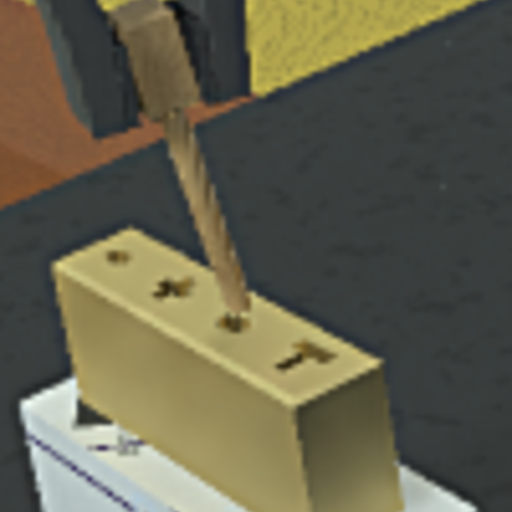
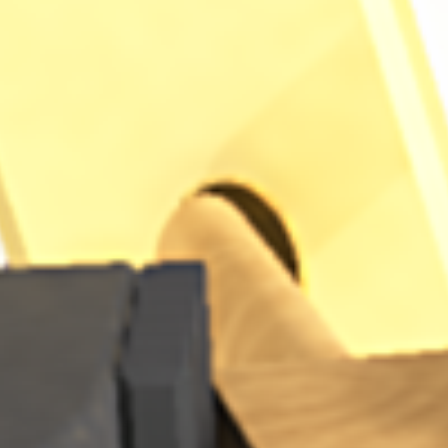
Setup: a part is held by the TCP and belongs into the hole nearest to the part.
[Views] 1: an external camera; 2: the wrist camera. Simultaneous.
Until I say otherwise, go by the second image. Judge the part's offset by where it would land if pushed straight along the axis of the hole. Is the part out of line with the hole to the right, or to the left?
left
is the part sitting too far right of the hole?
no
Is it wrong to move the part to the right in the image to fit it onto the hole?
No
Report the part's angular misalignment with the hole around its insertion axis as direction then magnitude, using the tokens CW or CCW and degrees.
CW 15
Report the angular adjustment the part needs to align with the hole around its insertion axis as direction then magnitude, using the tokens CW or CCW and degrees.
CCW 15
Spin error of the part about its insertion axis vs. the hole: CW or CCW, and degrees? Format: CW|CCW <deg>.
CW 15
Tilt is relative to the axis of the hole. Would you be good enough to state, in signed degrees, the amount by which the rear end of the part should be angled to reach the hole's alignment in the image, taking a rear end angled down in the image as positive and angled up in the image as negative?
+2°
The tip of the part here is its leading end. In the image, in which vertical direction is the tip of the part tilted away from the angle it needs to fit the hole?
Down
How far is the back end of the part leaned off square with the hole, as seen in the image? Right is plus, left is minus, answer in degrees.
9°
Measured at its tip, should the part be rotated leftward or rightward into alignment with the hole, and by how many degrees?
Rightward, 9°
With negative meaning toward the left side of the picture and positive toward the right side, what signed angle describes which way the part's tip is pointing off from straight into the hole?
-9°
